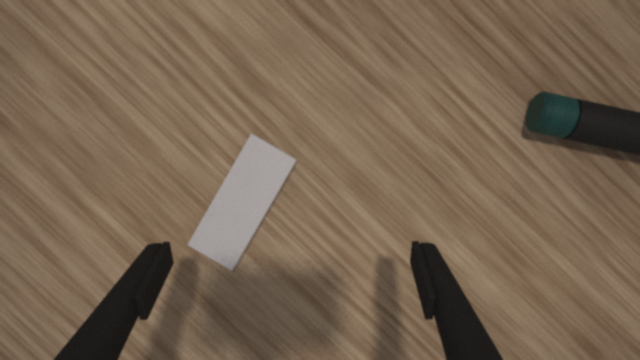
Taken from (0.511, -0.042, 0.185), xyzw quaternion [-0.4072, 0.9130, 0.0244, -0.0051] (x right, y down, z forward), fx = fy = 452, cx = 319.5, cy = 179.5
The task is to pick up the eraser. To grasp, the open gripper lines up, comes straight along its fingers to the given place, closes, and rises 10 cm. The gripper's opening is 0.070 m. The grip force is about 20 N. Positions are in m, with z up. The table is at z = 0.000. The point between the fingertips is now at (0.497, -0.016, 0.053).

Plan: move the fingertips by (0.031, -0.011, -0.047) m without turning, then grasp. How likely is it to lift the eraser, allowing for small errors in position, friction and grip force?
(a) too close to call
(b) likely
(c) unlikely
a

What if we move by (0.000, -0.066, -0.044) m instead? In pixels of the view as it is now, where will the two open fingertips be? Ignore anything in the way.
(335, 115) and (518, 113)

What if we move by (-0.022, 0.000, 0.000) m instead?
(222, 306) and (459, 306)

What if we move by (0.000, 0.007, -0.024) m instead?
(182, 249) and (382, 249)
